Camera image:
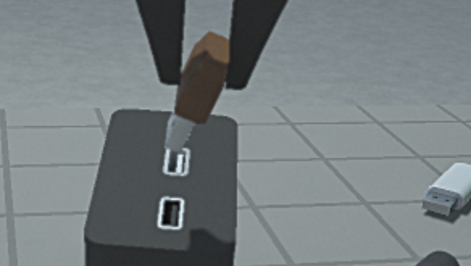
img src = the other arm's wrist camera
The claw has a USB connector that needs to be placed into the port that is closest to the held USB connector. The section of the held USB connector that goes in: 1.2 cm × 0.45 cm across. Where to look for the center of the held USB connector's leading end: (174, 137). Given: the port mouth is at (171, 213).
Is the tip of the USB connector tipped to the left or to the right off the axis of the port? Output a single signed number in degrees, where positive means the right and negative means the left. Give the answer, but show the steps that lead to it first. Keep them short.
Tip at (174, 137)
20 mm back along its center line: (203, 77)
If it were straight, that would be at (177, 69)
The difference has a component of 25.6 px to the right
At about 4.01 px/mm, that's 25.6 / 4.01 = 6.4 mm
Its back end leans asin(6.4 / 20) = 19° that way, so its tip points to the left
Answer: -19

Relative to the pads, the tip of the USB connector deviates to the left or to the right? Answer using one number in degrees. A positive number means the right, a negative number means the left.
-19

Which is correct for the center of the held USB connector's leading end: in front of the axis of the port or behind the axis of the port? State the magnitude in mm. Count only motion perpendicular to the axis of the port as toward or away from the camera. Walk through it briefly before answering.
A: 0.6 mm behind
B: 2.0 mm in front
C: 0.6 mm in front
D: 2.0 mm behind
Tip at (174, 137), port at (171, 213)
Gap along the axis ≈ 23.6 mm
Pushed straight in, it lands at (169, 208)
Its miss has a component of 4.3 px away from the viewer
Scale that way ≈ 2.15 px/mm
Offset = 4.3 / 2.15 = 2.0 mm
Answer: D

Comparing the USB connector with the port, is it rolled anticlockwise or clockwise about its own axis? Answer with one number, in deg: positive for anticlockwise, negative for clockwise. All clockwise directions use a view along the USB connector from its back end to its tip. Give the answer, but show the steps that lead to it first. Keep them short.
Across its tip, its midline runs from (166, 134) to (181, 140)
Matched to the port, that would run from (166, 134) to (181, 140)
So it's rolled about 0°
Answer: 0

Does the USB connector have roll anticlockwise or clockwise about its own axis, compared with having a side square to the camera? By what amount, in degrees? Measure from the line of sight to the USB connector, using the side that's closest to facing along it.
anticlockwise, 11 degrees

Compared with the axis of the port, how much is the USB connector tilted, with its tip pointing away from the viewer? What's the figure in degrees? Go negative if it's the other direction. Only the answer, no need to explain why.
4

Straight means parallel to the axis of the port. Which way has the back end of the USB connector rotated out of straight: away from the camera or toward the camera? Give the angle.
Toward the camera, 4°

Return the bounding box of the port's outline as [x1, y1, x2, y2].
[160, 199, 181, 227]

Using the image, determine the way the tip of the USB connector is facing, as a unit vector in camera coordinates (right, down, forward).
[-0.36, 0.67, 0.65]

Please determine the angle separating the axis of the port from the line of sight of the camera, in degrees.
53 degrees

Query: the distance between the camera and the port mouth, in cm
23.5 cm

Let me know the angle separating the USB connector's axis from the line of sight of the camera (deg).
56 degrees
